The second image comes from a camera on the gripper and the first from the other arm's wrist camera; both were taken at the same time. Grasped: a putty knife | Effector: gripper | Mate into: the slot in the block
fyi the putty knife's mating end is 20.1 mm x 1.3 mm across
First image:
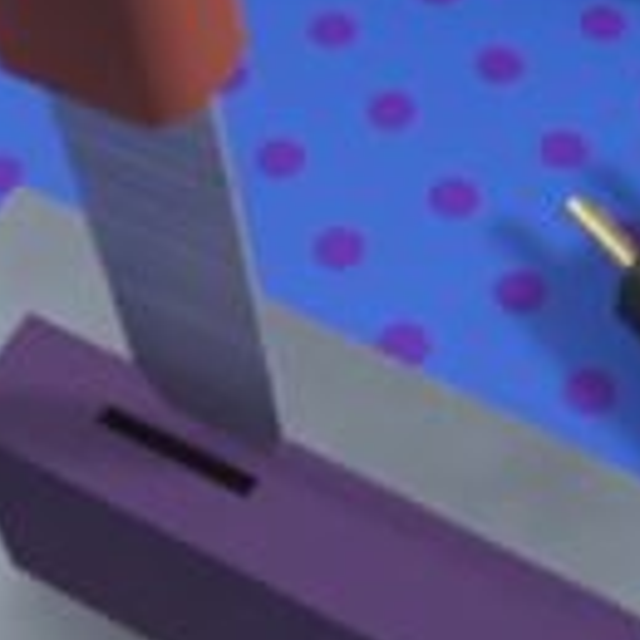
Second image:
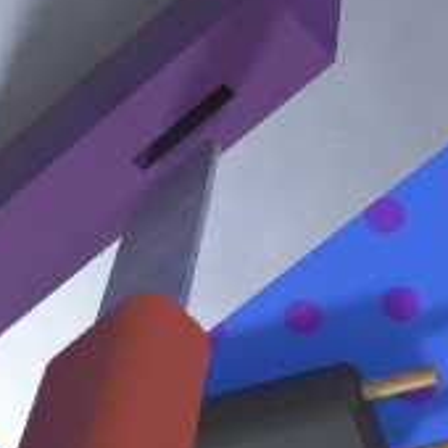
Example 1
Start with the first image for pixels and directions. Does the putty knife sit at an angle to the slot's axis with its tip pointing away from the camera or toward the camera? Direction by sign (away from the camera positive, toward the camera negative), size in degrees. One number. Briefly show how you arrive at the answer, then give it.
Tip at (219, 429)
50 mm back along its center line: (150, 175)
If it were straight, that would be at (173, 174)
The difference has a component of 4.4 px away from the camera
At about 8.11 px/mm, that's 4.4 / 8.11 = 0.5 mm
Its back end leans asin(0.5 / 50) = 1° that way, so its tip points toward the camera
So: -1
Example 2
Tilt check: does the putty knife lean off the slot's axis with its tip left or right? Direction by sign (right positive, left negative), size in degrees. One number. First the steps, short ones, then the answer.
Tip at (219, 429)
50 mm back along its center line: (150, 175)
If it were straight, that would be at (173, 174)
The difference has a component of 23.4 px left
At about 10.41 px/mm, that's 23.4 / 10.41 = 2.2 mm
Its back end leans asin(2.2 / 50) = 3° that way, so its tip points right
So: 3
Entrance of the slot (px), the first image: (176, 449)
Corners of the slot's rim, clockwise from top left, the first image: (108, 403), (259, 479), (246, 498), (94, 421)
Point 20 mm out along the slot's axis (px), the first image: (156, 362)
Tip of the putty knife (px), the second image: (178, 164)
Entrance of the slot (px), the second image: (182, 127)
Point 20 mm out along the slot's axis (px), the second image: (168, 178)
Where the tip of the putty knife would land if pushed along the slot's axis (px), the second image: (180, 157)
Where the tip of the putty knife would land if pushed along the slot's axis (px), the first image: (221, 441)
